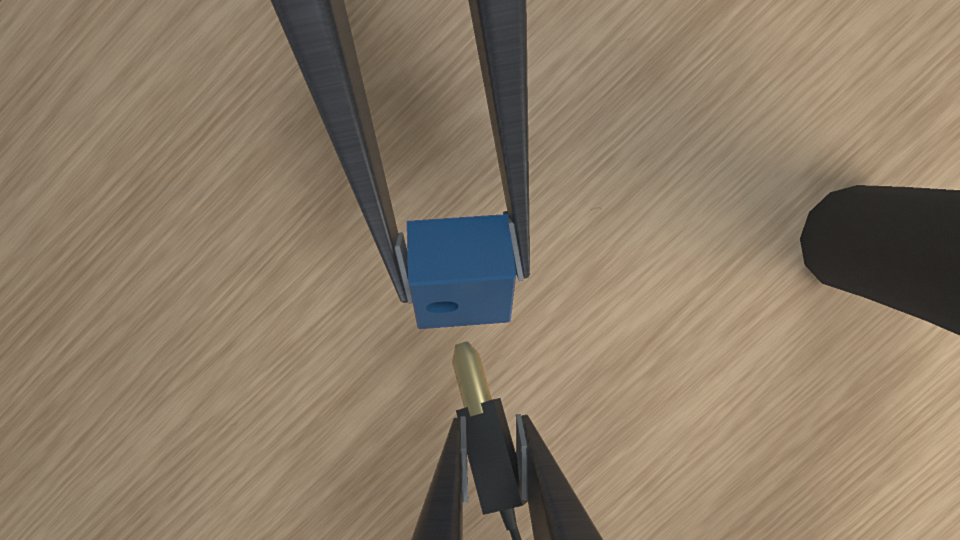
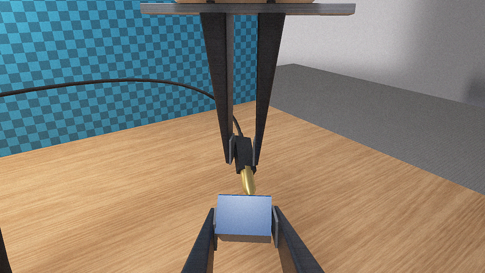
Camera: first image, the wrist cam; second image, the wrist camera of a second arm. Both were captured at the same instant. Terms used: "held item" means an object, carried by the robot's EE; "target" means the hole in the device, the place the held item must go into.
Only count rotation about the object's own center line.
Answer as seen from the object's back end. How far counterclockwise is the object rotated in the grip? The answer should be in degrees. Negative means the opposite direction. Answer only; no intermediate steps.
23.8
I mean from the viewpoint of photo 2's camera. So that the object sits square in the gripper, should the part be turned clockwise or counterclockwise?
counterclockwise
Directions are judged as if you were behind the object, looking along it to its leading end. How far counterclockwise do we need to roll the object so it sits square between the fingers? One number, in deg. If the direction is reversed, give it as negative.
-23.8
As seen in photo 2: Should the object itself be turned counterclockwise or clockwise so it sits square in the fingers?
counterclockwise
